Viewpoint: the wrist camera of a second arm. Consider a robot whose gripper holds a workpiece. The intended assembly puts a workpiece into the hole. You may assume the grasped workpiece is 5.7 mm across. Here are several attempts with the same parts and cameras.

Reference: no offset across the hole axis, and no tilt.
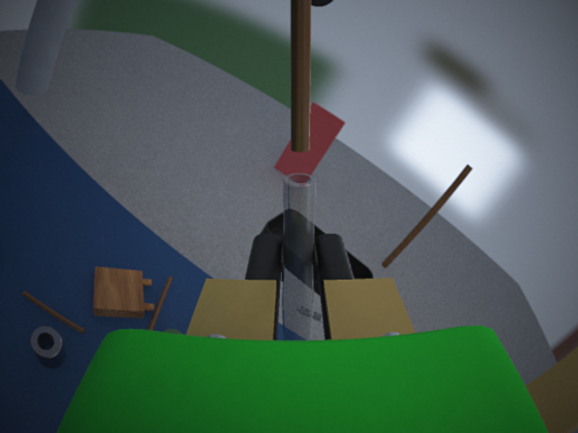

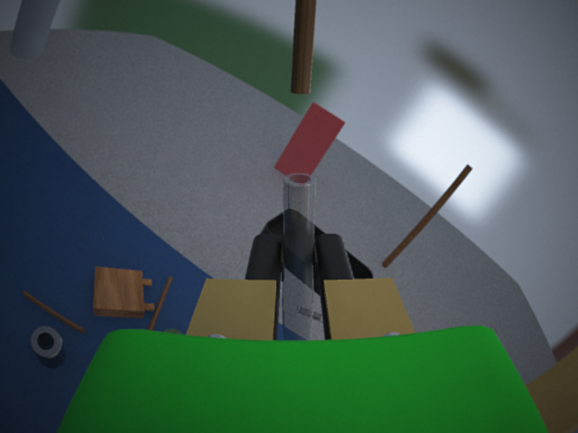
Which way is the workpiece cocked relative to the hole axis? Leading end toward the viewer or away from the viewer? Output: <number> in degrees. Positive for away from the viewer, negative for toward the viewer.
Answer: +5
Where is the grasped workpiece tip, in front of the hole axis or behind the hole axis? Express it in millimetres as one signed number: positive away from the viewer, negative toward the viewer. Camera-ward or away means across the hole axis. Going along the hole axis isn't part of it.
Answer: 0
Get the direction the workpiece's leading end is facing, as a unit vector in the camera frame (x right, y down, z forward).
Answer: [-0.05, 0.82, 0.57]

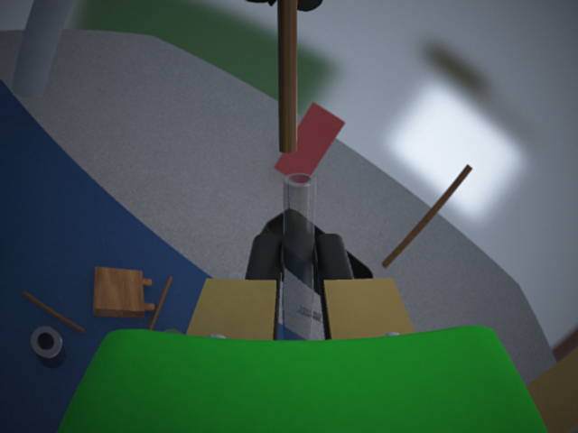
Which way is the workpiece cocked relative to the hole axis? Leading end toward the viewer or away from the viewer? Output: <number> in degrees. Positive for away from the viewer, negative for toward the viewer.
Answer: 0
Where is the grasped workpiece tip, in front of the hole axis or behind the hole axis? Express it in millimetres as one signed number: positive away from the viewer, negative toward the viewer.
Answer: +3
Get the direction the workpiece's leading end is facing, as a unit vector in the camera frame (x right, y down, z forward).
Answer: [0.00, 0.87, 0.50]

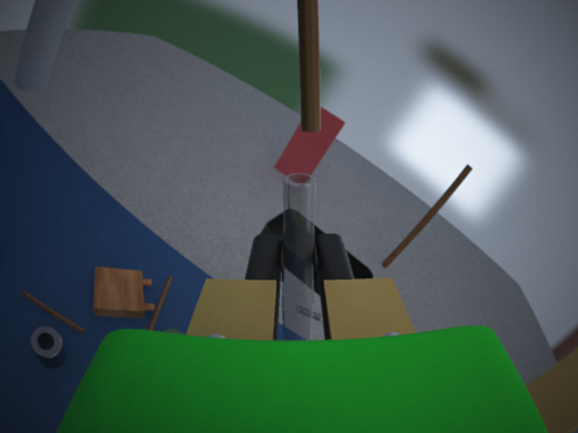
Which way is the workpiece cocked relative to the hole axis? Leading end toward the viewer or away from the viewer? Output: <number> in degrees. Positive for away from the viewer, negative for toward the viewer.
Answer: -1
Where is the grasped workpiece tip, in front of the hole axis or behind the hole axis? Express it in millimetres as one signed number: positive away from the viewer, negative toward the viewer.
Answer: -2
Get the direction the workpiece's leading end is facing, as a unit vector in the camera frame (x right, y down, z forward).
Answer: [0.03, 0.87, 0.49]
